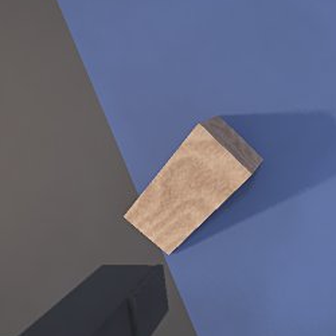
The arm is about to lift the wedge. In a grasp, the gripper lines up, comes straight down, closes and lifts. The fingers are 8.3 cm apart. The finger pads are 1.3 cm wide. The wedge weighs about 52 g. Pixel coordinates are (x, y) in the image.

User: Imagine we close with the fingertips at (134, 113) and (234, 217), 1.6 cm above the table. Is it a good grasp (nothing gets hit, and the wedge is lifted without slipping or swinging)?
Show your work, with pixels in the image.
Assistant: Way in: clear.
The fingers overlap it by 1.8 cm from their tips.
Width at the pads: 3.7 cm
Once gripped, the pads press on it head-on.
Weight: about 52 g
Center of mass: (200, 179), 0.1 cm horizontally from the middle of where it's gripped
The pads can hold that.
Answer: Yes
